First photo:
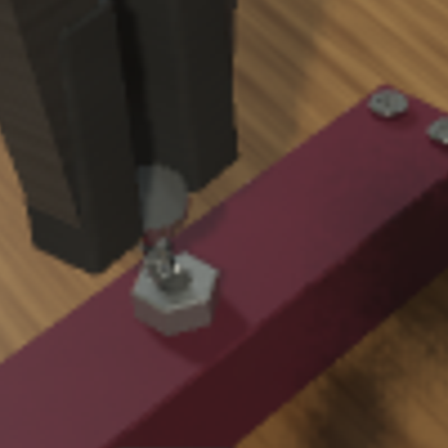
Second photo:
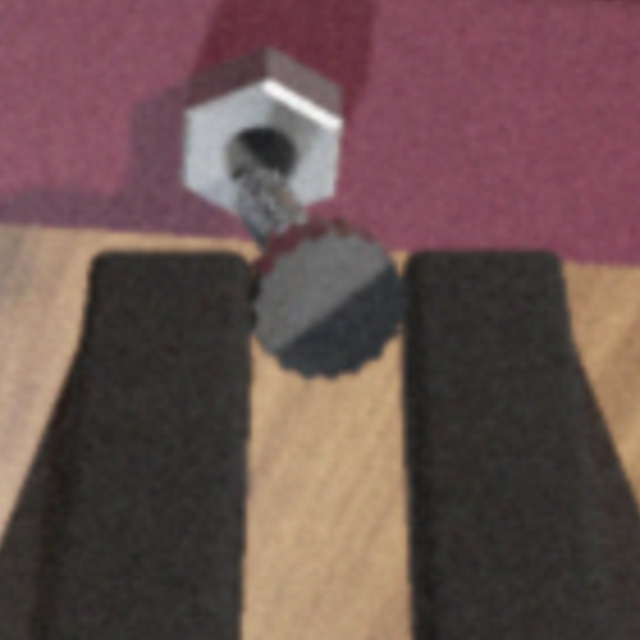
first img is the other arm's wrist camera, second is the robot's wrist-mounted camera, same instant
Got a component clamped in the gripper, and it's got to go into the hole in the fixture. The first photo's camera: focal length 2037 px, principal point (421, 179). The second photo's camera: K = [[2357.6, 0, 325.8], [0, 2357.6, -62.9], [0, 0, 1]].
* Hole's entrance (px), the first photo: (175, 280)
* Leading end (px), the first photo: (159, 268)
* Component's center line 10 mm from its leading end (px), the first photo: (154, 231)
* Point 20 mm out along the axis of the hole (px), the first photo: (160, 160)
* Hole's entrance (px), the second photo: (260, 157)
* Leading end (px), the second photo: (259, 195)
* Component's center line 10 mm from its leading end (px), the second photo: (295, 252)
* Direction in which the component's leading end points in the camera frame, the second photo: [-0.25, -0.26, 0.93]
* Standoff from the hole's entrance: 0.8 mm
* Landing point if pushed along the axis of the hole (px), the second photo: (260, 188)
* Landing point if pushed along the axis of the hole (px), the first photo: (160, 273)
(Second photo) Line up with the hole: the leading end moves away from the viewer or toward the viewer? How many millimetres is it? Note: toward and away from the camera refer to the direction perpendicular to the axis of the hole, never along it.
2.5 mm toward
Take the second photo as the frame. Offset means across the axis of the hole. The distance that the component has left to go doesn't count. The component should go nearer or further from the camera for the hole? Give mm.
Nearer, 2.5 mm.
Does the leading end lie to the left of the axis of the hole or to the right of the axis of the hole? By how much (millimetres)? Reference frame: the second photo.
0.1 mm right
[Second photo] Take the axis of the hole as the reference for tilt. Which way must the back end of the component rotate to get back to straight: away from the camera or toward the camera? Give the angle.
Away from the camera, 15.7°
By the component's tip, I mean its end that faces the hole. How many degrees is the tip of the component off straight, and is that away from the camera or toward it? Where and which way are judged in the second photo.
15.7°, away from the camera
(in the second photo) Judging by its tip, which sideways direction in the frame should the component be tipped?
Right
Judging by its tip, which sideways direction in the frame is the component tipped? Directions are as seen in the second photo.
Left
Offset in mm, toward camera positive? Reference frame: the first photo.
-1.8 mm
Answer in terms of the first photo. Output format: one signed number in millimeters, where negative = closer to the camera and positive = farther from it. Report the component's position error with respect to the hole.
1.8
